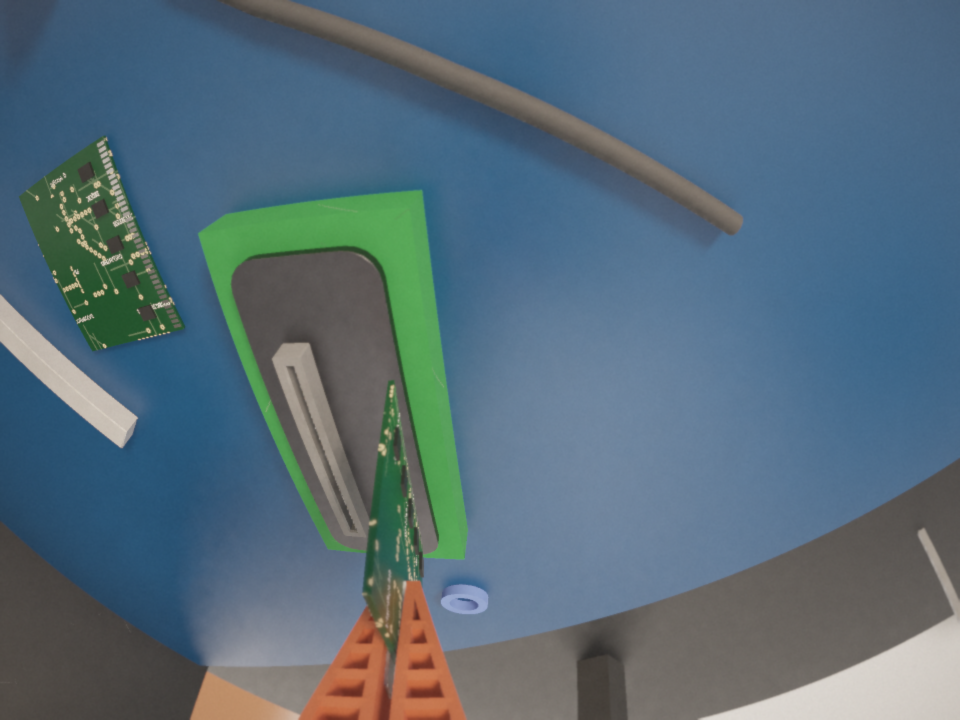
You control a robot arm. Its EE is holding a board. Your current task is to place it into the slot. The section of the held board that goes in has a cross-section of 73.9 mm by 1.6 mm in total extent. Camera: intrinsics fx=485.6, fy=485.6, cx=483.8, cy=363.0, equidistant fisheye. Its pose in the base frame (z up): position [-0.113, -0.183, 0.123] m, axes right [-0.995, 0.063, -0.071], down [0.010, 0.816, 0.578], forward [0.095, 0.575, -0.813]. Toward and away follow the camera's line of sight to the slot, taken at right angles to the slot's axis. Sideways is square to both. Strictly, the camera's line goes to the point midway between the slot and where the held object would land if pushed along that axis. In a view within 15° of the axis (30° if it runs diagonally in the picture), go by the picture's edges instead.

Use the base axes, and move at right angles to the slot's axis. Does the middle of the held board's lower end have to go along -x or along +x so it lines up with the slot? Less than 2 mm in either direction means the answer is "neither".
+x

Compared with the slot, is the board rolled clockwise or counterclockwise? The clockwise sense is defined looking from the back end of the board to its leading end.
clockwise

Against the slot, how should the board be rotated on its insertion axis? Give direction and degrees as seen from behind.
Anticlockwise 3°

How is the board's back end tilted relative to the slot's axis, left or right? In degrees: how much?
right, 7°

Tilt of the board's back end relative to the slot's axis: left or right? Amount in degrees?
right, 7°

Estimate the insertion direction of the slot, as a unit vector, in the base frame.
[0.00, 0.00, -1.00]

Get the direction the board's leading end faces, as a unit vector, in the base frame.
[0.14, 0.01, -0.99]

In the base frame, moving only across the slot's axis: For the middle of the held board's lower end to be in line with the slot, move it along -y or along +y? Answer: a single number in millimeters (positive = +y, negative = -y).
-3.6

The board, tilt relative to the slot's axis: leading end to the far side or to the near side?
far side

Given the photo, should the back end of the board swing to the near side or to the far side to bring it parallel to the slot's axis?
far side

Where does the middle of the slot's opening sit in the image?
(324, 463)

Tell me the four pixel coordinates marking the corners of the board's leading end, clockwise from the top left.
(389, 384), (395, 384), (422, 542), (418, 542)

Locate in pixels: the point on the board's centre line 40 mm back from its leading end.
(402, 591)

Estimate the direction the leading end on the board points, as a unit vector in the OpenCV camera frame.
[-0.07, -0.56, 0.83]

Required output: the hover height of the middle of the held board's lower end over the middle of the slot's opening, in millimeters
1.0 mm

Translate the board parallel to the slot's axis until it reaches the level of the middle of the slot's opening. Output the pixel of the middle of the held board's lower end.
(408, 474)

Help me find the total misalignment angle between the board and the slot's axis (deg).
8°
